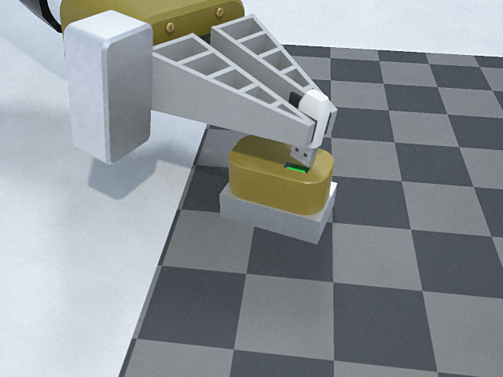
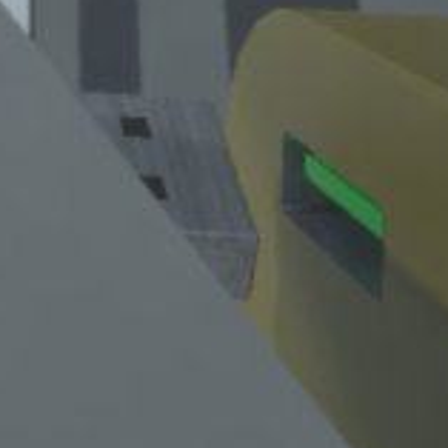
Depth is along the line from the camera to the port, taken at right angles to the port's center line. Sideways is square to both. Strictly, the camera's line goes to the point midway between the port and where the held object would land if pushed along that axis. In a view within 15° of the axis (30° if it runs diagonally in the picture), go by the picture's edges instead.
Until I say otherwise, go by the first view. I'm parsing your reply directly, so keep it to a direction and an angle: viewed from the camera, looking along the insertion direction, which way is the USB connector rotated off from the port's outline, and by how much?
clockwise 21°

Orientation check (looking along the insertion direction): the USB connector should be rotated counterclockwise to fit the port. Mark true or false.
True

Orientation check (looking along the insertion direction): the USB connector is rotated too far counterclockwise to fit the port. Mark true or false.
False

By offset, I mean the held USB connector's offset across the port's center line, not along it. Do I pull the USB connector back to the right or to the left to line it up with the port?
left

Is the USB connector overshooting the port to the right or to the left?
right

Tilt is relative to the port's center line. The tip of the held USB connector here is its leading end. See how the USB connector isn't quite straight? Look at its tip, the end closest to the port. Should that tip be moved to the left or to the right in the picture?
Right

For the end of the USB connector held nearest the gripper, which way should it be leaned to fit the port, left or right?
left

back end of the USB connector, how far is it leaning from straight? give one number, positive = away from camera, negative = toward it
-2°

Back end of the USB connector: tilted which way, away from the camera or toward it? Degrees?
Toward the camera, 2°

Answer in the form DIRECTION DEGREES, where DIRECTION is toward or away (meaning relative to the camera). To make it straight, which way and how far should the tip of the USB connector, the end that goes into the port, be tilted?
toward 2
